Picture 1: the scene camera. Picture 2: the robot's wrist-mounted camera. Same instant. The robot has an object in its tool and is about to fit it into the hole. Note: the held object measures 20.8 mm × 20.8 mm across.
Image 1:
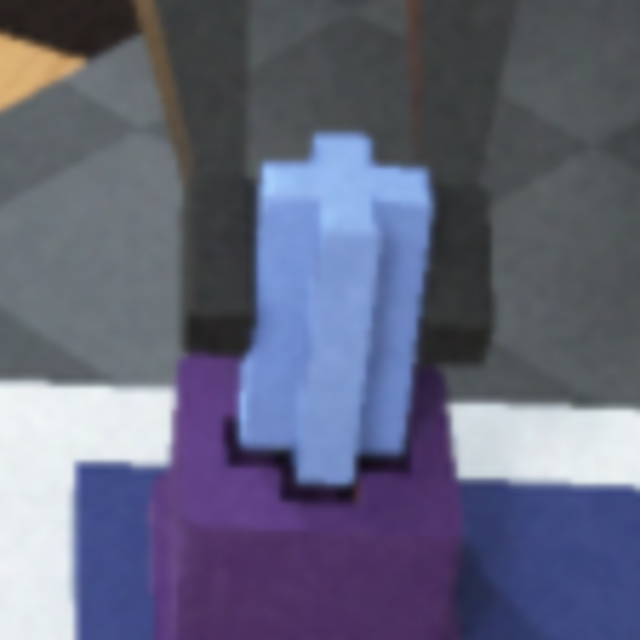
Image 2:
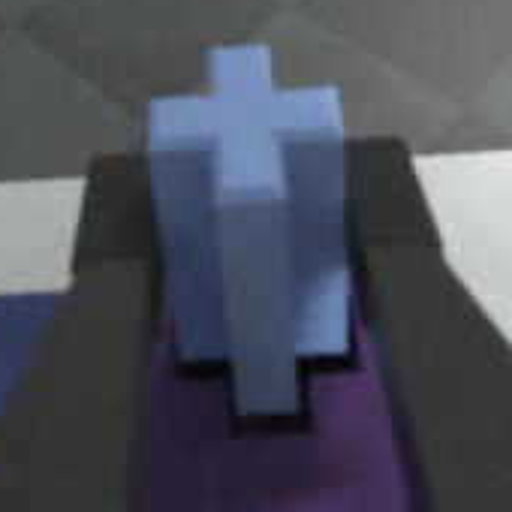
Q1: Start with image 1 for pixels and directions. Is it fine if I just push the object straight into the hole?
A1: Yes. It's lined up and straight, so push it straight in.
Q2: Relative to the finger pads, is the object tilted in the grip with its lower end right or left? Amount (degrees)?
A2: 0°
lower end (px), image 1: (319, 438)
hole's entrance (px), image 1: (317, 444)
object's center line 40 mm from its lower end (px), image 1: (346, 193)
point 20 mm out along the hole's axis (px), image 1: (330, 324)
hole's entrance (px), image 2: (263, 337)
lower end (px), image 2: (261, 332)
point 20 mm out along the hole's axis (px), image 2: (255, 243)
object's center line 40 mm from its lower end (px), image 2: (243, 127)
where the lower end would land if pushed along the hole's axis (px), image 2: (261, 337)
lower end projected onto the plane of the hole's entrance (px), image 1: (318, 444)
